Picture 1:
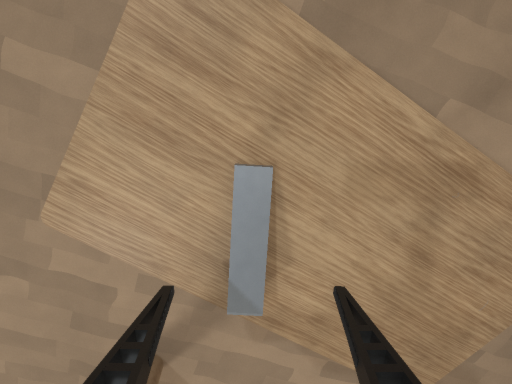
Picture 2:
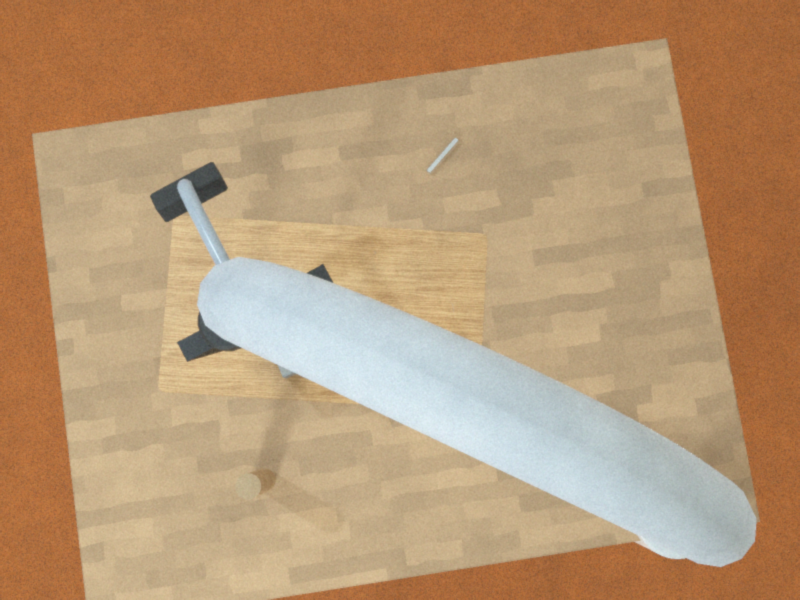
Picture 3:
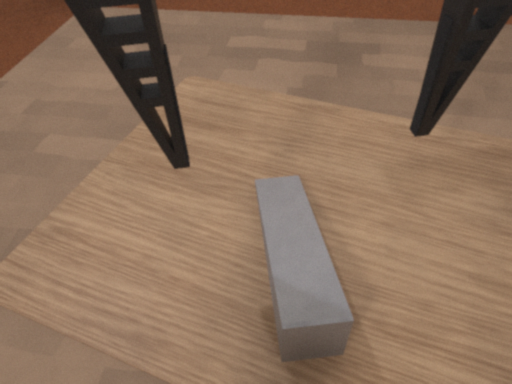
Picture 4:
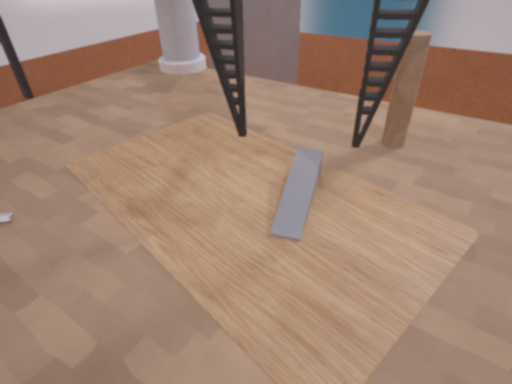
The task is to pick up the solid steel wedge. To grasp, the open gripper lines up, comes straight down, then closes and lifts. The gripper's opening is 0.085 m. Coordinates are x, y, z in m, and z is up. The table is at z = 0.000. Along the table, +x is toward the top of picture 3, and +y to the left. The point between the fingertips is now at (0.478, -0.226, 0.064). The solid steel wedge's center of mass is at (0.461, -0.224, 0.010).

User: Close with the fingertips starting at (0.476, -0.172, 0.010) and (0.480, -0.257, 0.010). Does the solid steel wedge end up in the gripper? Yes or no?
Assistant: Yes
